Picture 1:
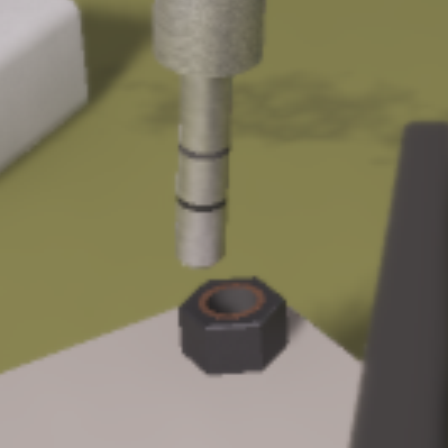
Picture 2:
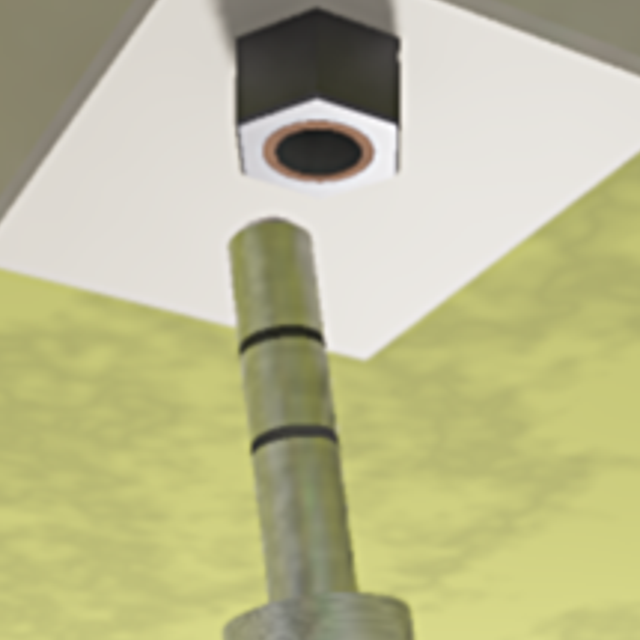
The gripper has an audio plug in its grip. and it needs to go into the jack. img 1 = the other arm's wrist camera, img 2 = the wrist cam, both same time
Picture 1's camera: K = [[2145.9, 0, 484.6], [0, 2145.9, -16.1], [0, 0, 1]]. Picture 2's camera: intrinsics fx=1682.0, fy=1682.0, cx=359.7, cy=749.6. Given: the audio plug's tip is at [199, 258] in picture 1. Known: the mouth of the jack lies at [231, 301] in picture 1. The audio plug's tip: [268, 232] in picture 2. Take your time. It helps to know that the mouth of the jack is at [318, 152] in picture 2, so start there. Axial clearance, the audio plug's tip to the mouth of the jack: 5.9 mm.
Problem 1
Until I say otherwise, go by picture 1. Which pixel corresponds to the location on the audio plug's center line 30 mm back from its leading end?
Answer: [208, 51]

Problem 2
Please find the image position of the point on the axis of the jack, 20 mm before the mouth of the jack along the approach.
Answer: [221, 162]

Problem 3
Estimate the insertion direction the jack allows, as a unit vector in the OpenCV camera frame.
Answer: [0.02, 0.92, 0.39]

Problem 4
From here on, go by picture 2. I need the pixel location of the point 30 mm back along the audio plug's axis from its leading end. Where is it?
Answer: [316, 623]

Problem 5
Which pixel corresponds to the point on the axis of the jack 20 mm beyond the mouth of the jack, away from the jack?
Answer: [317, 406]

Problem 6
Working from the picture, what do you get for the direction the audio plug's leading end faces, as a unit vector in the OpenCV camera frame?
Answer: [-0.12, -0.97, 0.21]

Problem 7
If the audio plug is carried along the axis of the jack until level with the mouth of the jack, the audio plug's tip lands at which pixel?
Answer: [269, 159]

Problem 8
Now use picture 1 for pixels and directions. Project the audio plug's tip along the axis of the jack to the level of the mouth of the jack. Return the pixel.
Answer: [203, 298]

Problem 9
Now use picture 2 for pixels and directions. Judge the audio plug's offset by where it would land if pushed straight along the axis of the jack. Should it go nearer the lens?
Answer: Yes

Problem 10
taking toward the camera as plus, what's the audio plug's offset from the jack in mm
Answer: -1 mm

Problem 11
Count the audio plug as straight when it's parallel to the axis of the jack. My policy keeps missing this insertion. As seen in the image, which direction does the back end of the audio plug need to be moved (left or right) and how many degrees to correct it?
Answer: Left, 7 degrees

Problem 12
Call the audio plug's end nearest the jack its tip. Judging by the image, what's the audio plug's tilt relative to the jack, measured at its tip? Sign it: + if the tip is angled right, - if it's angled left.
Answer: -7°

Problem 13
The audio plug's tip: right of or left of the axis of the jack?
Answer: left
